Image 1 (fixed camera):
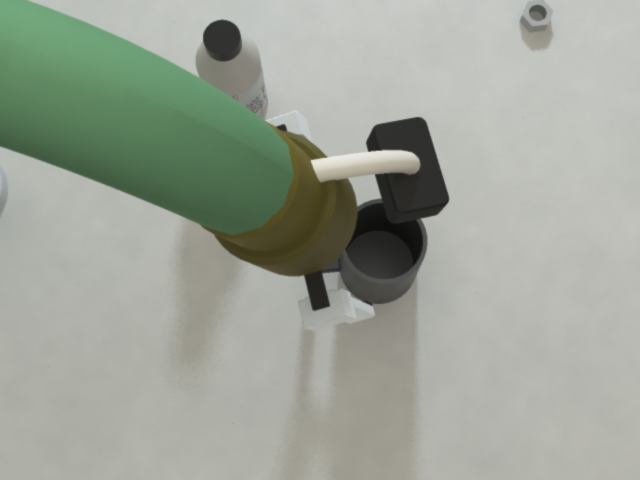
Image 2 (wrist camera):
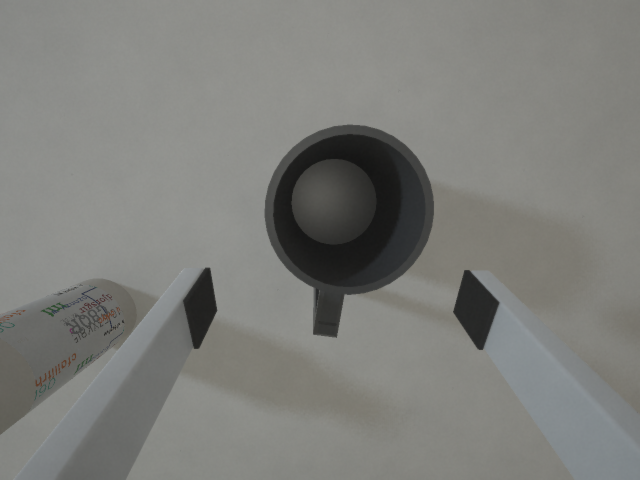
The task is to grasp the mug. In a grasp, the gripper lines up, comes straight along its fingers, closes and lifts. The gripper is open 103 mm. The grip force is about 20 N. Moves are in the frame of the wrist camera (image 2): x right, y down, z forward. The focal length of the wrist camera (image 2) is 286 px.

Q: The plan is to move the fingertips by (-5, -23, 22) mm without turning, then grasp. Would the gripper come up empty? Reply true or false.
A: false

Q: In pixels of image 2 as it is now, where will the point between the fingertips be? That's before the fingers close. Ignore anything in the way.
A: (324, 237)

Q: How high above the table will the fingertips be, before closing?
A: 75 mm

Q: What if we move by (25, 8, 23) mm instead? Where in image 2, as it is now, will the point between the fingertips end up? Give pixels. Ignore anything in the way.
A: (383, 298)

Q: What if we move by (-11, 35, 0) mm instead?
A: (310, 374)

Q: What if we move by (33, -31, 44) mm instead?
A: (390, 222)

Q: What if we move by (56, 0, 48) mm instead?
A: (426, 275)
